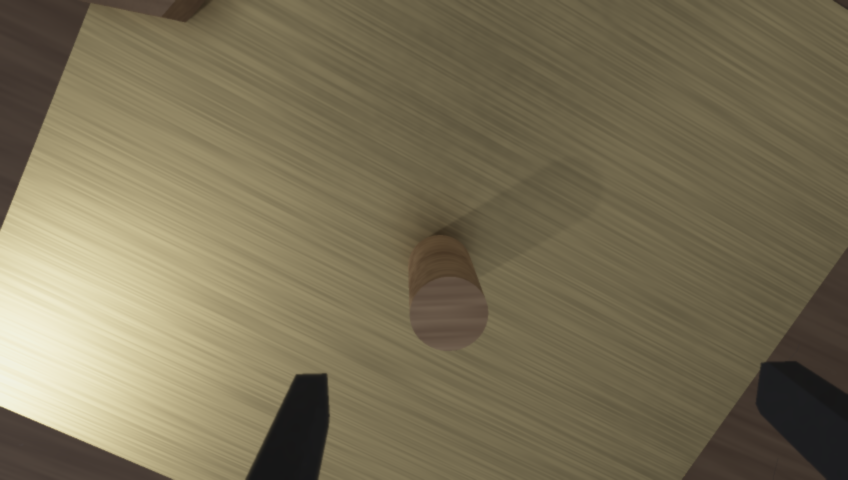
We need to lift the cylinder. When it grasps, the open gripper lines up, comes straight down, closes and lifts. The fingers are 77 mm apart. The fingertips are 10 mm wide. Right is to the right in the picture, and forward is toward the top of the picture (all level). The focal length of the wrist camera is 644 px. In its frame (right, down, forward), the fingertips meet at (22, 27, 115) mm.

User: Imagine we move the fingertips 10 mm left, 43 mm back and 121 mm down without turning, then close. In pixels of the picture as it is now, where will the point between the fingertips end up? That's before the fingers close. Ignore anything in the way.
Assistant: (444, 340)

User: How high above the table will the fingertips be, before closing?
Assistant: 36 mm

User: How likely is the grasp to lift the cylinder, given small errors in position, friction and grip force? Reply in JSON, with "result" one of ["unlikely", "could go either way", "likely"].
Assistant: {"result": "unlikely"}
